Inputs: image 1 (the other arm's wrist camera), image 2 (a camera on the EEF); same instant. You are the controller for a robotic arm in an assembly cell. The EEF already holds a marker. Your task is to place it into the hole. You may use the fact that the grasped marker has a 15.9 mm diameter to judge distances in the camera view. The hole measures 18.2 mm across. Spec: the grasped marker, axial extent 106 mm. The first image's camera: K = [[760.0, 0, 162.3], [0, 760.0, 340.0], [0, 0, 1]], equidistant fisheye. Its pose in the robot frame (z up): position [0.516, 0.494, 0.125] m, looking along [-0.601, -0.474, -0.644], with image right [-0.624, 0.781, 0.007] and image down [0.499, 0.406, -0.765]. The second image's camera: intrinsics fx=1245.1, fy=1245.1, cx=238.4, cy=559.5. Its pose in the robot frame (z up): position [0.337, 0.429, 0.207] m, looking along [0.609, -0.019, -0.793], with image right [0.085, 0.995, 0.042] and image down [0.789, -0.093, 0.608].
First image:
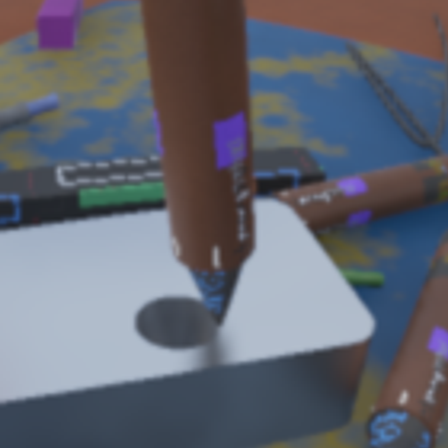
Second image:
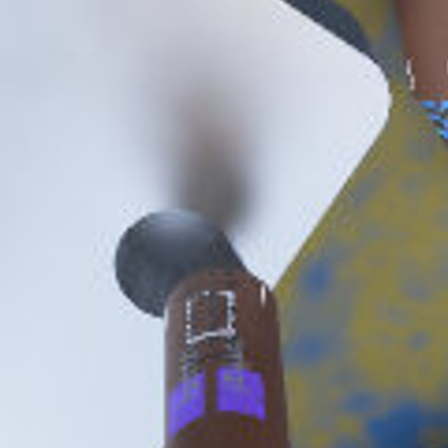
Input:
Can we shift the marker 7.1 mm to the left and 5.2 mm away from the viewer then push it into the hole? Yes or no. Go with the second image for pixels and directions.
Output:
No. Swing the marker's rear end 9.0° toward the viewer, pivoting on its leading end. Then make that move, and slide it straight in.
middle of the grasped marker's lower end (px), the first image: (219, 323)
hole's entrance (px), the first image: (177, 321)
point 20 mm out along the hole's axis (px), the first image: (179, 239)
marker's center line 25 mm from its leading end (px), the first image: (212, 228)
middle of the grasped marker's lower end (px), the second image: (218, 233)
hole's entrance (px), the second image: (173, 266)
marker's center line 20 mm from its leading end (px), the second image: (221, 310)
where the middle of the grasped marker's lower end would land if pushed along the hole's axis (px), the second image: (218, 233)
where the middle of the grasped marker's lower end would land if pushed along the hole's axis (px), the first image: (219, 324)
